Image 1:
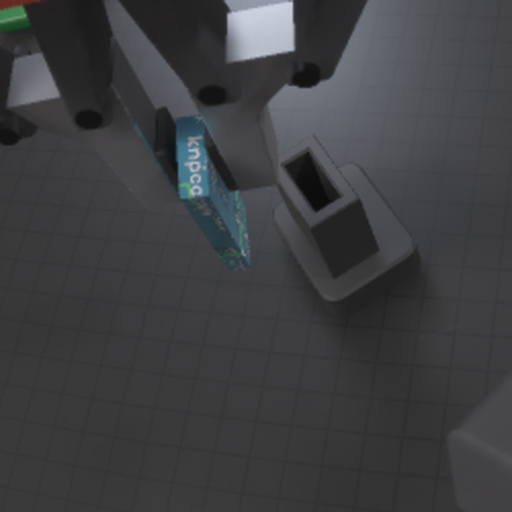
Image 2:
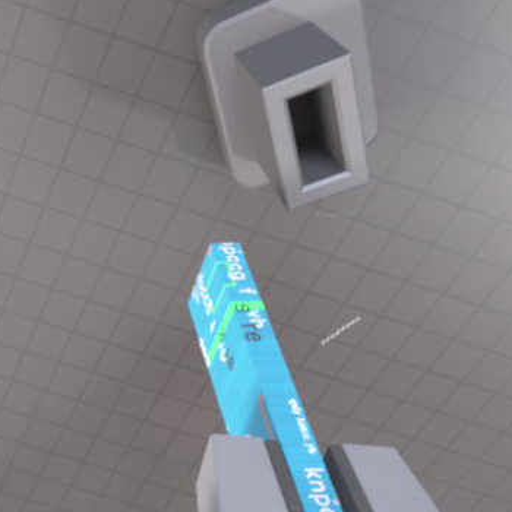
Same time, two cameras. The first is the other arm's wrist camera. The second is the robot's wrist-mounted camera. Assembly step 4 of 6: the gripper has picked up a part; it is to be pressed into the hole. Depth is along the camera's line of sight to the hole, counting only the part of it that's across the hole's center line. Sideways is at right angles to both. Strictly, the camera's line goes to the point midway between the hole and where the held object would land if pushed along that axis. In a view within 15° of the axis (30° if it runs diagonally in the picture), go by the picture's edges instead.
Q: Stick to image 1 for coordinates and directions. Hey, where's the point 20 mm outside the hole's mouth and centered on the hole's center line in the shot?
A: [291, 133]
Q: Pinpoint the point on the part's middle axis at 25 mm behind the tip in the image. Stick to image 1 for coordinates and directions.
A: [220, 209]
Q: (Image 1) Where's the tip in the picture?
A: [236, 238]
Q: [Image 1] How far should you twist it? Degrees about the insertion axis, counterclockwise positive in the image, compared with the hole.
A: +26
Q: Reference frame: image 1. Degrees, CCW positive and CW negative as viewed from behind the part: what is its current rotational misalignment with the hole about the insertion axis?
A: -26°
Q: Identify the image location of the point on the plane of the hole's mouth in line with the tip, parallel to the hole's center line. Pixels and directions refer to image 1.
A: [253, 265]
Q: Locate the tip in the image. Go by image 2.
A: [212, 274]
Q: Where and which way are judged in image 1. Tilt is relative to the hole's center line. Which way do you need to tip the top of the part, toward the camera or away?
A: away
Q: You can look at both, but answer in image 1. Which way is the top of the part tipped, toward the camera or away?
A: toward
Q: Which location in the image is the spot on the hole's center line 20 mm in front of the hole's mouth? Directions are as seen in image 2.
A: [351, 176]
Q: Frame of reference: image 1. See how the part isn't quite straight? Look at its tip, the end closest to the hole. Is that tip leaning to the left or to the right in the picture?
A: Left
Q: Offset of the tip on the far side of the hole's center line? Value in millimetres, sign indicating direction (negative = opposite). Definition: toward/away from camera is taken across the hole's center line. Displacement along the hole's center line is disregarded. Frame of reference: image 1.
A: -14.2
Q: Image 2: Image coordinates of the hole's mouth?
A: [318, 137]
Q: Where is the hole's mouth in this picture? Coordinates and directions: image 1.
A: [311, 179]
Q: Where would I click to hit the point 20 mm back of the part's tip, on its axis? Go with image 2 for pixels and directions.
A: [240, 356]
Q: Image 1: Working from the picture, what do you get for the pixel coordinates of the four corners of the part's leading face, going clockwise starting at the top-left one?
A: [223, 208], [245, 205], [251, 268], [228, 270]
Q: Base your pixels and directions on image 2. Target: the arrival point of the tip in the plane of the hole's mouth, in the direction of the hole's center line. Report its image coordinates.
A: [201, 244]
